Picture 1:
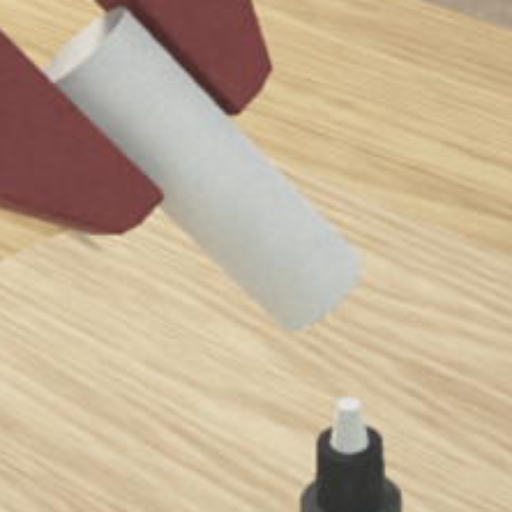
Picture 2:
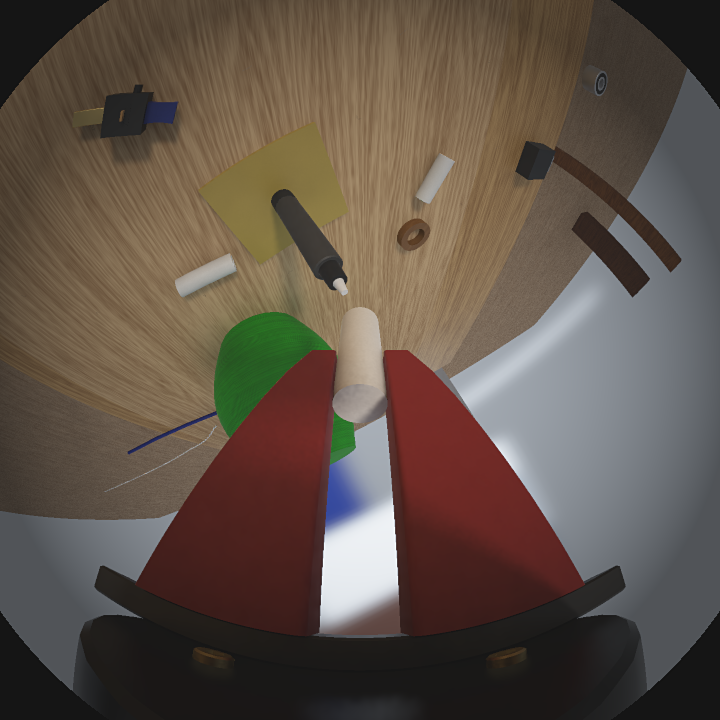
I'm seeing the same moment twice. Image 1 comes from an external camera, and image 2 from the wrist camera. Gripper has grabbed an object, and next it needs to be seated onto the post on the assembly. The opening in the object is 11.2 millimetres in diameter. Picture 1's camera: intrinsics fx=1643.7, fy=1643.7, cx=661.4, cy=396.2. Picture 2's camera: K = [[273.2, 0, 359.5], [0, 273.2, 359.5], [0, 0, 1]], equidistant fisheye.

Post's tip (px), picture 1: (348, 404)
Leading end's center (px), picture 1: (322, 293)
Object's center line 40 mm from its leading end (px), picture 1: (107, 74)
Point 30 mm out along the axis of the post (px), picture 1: (344, 219)
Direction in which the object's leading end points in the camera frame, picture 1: [0.55, 0.64, 0.53]
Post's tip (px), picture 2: (344, 292)
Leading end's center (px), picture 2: (360, 323)
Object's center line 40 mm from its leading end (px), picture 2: (360, 393)
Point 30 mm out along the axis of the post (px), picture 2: (379, 346)
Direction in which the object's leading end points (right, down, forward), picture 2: [0.00, -0.58, 0.81]
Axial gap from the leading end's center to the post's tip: 19 mm
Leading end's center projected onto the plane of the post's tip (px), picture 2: (339, 291)
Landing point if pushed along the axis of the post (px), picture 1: (326, 405)
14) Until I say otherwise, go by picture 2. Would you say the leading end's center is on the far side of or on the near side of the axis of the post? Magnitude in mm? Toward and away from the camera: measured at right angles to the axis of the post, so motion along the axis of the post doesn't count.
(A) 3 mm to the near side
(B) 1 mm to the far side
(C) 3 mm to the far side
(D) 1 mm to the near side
A
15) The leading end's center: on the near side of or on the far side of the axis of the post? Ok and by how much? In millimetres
Near side, 3 mm
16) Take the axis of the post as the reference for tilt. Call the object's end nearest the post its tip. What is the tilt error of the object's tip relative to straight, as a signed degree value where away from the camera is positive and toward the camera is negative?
+37°
